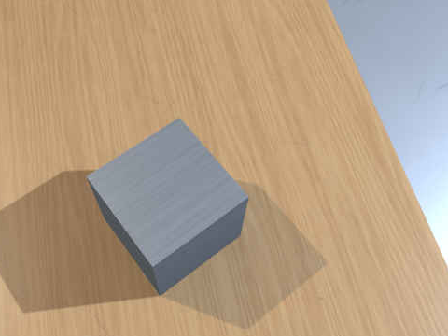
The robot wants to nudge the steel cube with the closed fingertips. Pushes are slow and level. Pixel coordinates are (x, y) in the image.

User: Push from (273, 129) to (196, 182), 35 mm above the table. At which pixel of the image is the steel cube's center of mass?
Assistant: (169, 208)

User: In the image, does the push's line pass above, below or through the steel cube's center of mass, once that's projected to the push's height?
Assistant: Through it

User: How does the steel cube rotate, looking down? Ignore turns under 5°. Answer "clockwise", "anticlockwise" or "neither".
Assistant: neither
